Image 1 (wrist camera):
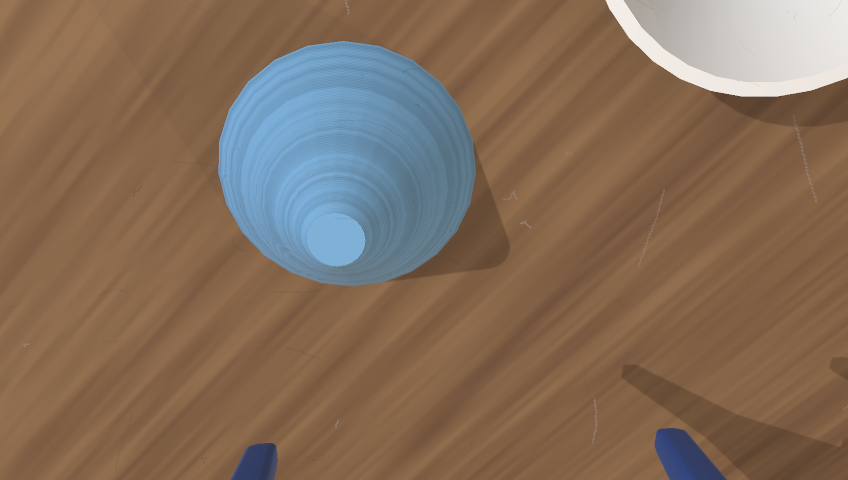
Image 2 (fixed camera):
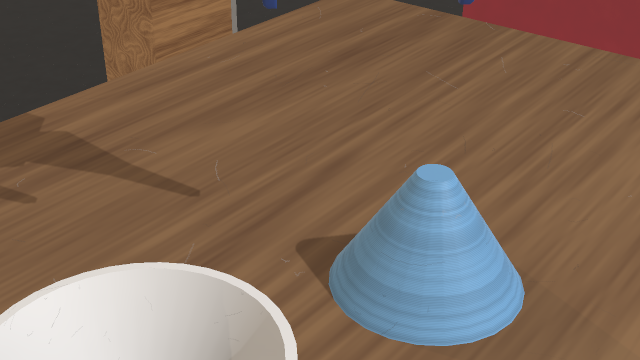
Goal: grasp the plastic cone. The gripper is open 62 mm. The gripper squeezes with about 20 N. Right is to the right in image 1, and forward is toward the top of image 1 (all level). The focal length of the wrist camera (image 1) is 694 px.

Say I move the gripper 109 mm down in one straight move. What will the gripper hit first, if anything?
The plastic cone

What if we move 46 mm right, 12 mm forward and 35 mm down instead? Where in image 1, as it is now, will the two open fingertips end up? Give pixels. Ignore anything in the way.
(527, 284) and (826, 275)
